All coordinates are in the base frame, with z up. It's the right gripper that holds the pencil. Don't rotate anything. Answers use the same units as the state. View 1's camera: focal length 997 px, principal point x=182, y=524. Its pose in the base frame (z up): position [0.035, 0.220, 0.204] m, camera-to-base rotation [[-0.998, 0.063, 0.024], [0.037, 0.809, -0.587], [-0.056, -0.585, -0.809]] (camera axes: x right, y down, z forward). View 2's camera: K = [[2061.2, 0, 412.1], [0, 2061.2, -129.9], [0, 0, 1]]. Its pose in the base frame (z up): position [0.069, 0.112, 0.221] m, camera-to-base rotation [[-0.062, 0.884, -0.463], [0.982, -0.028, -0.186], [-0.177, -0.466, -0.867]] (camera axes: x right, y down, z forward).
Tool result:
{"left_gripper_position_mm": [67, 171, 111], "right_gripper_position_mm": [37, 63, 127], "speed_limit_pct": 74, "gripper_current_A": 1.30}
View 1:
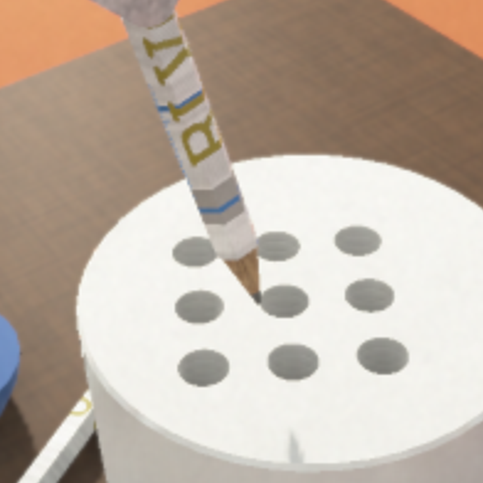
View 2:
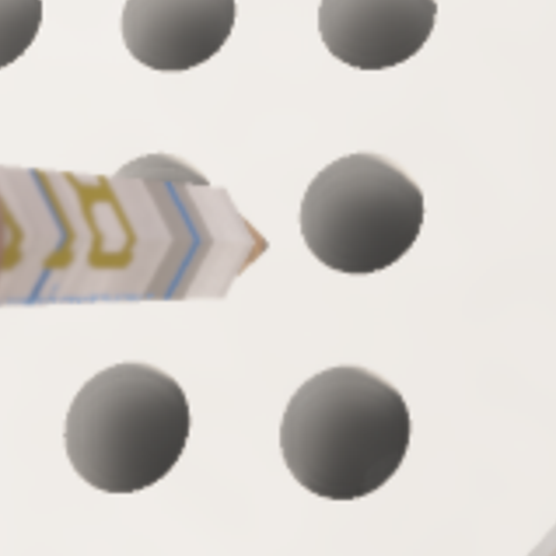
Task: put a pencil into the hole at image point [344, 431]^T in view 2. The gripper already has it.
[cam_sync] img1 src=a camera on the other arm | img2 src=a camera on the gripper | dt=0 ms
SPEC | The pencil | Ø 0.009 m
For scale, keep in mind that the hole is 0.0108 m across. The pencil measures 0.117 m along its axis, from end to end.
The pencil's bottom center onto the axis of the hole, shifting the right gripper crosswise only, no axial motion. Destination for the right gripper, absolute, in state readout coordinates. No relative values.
[49, 68, 127]
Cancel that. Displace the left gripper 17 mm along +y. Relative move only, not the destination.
[0, 17, 0]
